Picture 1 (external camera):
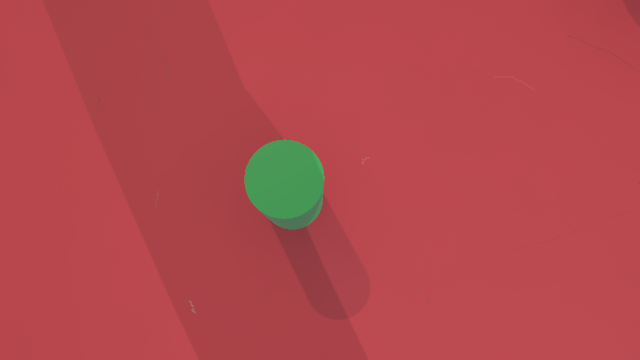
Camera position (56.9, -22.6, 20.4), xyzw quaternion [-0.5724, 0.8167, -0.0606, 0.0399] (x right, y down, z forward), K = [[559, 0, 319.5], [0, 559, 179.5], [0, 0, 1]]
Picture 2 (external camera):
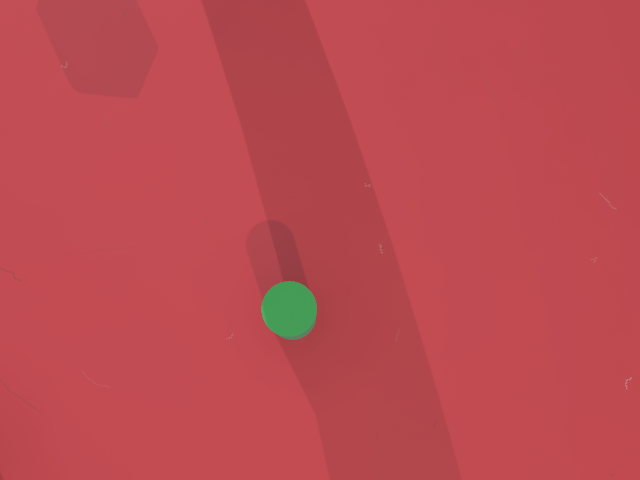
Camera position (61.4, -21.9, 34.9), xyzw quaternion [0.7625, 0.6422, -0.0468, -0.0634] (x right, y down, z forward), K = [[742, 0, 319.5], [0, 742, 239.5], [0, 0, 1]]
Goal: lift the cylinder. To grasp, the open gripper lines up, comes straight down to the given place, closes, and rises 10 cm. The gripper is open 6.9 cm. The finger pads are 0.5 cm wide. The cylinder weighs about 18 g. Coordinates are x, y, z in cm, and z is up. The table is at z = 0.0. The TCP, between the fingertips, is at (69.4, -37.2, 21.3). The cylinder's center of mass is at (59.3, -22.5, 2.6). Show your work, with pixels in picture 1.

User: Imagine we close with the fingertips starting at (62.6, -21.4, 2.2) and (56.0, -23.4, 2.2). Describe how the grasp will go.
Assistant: Open fingertips: (226, 111) and (349, 279)
Their height above the table: 2.2 cm
Way in: clear.
The fingers overlap it by 3.0 cm from their tips.
Width at the pads: 2.1 cm
Once gripped, the pads press on it head-on.
Weight: about 18 g
Center of mass: (289, 190), 0.1 cm horizontally from the middle of where it's gripped
The pads can hold that.
Answer: It's held firmly, and lifts cleanly.
